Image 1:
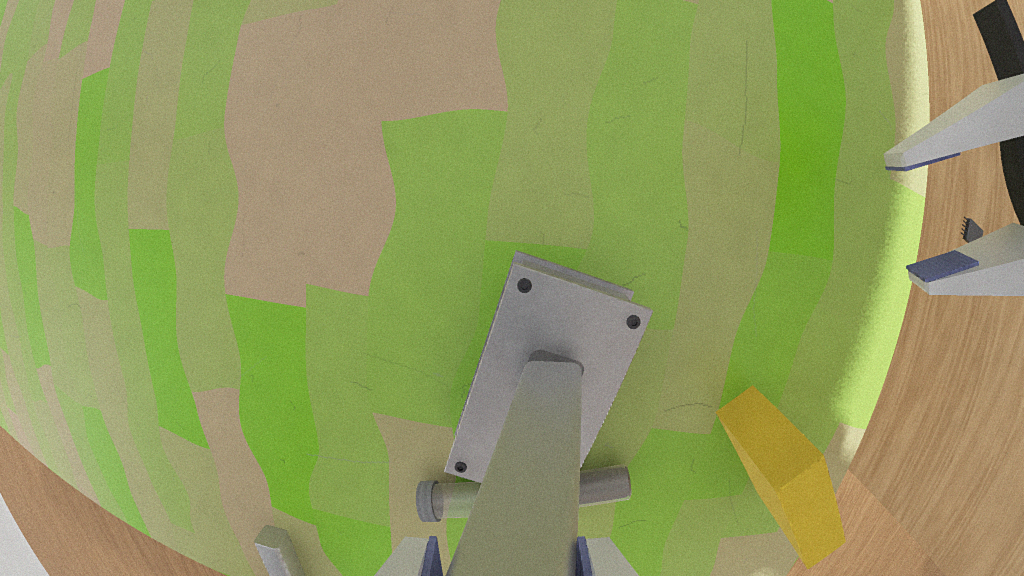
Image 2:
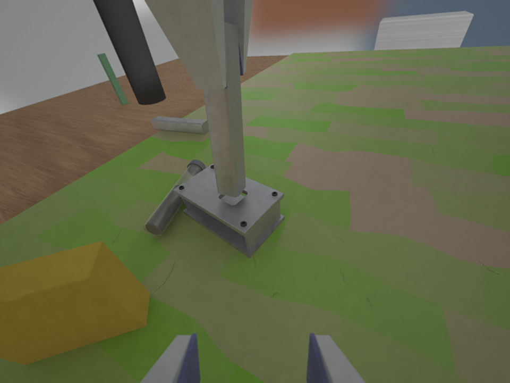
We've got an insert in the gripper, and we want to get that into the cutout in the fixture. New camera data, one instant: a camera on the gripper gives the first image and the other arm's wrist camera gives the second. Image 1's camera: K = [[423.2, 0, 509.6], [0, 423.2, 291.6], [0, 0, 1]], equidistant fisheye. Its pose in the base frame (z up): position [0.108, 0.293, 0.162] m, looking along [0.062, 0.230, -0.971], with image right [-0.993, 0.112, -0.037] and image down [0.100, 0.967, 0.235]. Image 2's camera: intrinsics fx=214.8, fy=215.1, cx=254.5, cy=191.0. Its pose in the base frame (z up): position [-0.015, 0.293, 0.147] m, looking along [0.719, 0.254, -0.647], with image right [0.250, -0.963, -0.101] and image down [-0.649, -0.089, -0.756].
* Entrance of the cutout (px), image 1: [550, 380]
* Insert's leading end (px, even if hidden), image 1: [551, 387]
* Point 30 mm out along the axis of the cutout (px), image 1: [556, 426]
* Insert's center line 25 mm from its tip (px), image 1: [545, 424]
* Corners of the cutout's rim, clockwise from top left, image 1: [533, 346], [587, 363], [566, 411], [514, 395]
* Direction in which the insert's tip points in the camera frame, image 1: [0.16, -0.19, 0.97]
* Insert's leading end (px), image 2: [232, 189]
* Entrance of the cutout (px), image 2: [233, 195]
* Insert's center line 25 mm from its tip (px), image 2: [229, 161]
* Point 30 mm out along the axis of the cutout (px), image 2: [226, 164]
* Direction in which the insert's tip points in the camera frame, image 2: [0.02, 0.82, 0.57]
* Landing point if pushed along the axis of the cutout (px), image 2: [233, 195]
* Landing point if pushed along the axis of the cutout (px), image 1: [551, 379]

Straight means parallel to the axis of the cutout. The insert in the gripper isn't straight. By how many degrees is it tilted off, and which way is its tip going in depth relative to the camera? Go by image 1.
3°, tip away from the camera

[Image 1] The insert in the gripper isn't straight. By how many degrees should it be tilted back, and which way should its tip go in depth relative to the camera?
3°, tip toward the camera

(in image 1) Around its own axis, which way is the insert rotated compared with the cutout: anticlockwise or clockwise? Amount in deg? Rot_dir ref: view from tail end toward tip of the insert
18° anticlockwise

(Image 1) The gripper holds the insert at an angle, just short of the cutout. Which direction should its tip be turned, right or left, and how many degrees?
Left, 7 degrees

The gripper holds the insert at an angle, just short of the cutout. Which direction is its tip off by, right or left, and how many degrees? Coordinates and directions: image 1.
Right, 7 degrees

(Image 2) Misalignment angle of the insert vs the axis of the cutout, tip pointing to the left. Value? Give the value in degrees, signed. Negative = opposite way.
+6

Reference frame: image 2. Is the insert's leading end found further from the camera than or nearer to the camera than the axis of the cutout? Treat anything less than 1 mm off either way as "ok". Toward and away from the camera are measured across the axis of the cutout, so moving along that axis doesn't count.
ok

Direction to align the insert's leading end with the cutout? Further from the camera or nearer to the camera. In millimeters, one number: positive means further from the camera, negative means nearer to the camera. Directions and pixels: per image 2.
+0.1
